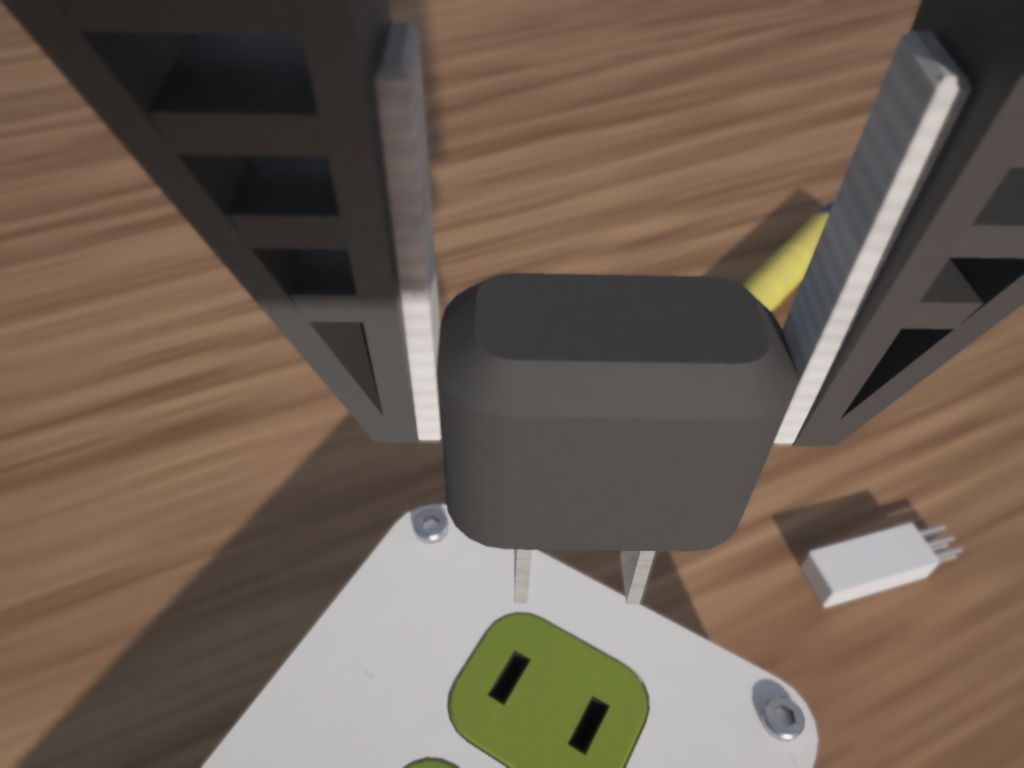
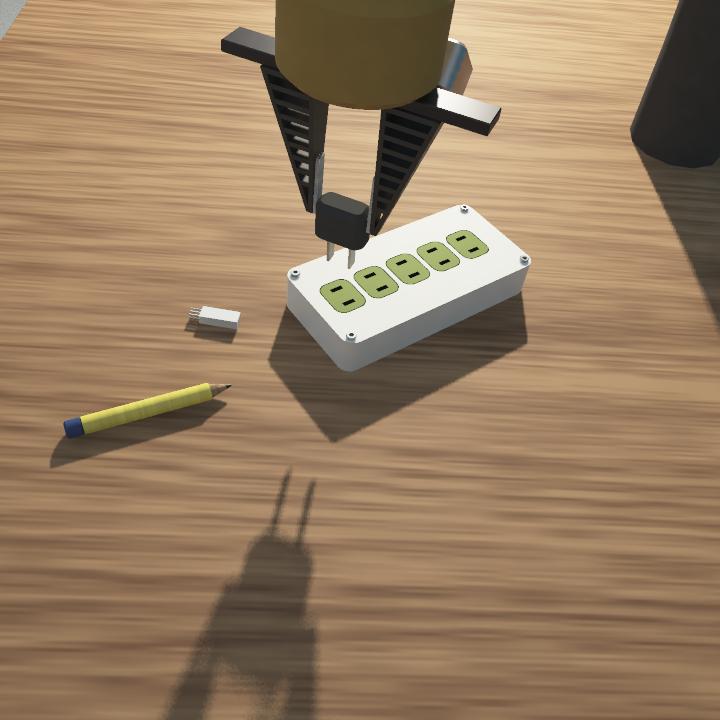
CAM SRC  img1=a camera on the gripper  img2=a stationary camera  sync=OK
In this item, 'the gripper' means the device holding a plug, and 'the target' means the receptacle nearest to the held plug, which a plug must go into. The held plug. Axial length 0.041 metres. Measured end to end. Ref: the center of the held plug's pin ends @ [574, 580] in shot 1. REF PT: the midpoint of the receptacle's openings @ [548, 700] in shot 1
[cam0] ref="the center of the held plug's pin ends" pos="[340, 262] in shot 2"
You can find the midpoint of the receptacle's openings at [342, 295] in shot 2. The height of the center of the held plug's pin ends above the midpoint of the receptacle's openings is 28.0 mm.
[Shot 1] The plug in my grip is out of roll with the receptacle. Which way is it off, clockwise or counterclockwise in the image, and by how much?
Counterclockwise, by 31°.
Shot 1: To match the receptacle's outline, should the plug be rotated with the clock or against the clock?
with
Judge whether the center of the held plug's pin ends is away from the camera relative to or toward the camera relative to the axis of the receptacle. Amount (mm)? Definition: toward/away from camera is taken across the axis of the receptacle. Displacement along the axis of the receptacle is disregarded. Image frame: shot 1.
4.3 mm away
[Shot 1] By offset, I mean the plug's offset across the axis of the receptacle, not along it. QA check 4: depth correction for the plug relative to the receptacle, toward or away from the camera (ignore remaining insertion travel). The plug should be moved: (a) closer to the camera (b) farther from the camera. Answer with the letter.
a
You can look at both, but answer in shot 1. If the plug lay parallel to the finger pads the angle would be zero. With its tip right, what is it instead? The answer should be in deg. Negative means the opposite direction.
0
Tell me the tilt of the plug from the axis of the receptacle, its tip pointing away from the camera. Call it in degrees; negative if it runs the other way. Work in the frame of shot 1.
-3
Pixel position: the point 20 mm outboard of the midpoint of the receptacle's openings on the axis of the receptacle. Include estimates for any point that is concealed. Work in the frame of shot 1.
[558, 642]
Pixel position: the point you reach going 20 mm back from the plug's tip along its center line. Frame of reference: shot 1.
[592, 475]
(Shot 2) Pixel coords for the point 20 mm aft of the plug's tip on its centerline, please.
[342, 234]
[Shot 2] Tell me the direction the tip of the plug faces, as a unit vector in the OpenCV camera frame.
[-0.07, 0.62, 0.78]
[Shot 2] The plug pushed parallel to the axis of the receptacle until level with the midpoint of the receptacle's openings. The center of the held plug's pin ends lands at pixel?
[337, 298]
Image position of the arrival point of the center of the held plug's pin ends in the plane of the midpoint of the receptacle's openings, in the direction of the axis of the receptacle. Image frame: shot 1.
[558, 671]
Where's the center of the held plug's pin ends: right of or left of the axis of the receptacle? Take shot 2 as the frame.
left
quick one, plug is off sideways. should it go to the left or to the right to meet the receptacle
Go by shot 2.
to the right
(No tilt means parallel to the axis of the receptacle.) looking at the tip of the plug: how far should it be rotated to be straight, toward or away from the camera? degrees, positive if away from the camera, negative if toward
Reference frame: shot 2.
-3°
